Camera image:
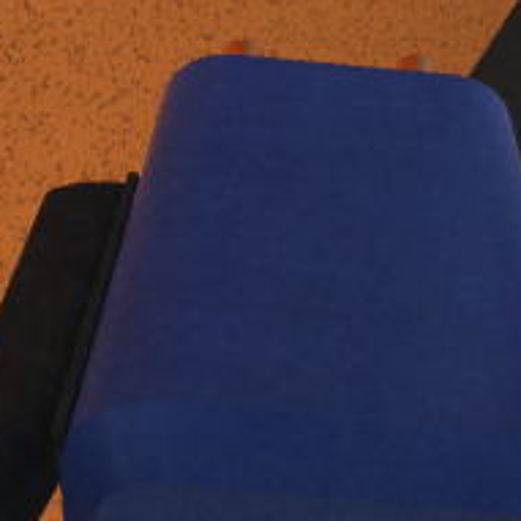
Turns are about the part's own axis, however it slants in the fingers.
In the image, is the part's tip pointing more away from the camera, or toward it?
Away
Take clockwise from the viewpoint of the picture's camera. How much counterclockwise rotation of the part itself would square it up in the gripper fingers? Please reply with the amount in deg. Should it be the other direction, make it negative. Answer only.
6
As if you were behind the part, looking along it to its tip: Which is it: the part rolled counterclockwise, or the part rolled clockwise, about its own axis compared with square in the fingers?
Clockwise
